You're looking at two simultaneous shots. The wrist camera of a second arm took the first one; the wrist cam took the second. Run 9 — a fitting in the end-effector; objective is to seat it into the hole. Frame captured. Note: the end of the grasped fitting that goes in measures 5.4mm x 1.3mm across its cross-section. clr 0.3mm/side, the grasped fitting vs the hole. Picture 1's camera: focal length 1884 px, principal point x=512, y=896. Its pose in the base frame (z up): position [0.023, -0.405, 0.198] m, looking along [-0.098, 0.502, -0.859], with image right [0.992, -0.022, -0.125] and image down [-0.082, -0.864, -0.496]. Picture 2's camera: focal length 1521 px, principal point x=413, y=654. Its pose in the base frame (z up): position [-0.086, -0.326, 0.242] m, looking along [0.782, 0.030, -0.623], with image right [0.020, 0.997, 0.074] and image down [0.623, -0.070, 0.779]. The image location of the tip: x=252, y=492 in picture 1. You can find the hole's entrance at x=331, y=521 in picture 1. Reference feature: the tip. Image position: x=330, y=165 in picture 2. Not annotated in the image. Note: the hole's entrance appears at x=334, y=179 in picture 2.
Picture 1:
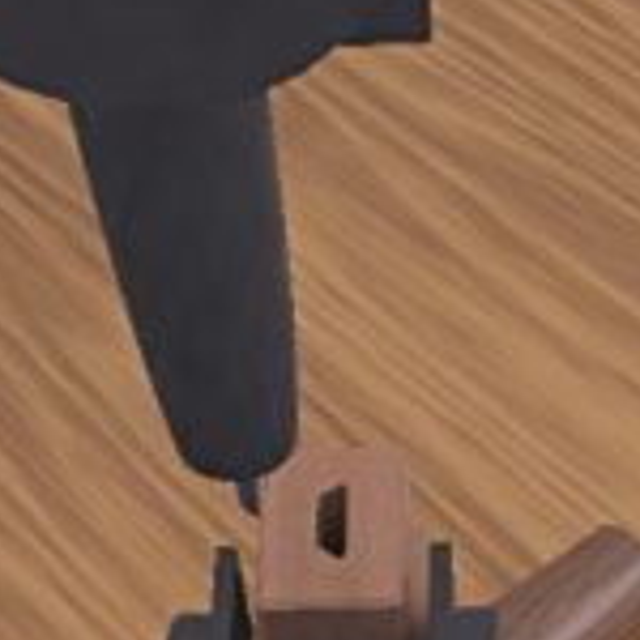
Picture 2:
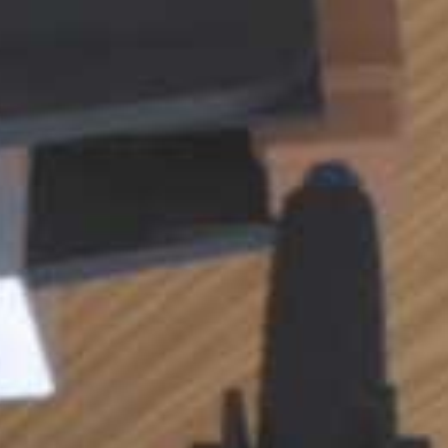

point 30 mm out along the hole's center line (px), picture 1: x=274, y=96
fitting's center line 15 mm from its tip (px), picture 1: x=215, y=313
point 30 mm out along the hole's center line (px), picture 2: x=354, y=409
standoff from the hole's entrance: 3.1 mm
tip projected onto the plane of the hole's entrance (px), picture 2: x=328, y=143
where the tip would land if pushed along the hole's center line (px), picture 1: x=259, y=527
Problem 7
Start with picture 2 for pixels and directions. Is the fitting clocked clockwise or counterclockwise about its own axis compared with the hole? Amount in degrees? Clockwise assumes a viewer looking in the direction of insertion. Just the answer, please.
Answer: 1° counterclockwise
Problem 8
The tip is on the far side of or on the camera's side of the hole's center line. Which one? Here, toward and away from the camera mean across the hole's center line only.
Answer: camera's side
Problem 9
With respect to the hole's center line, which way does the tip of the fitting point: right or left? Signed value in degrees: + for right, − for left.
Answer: 5
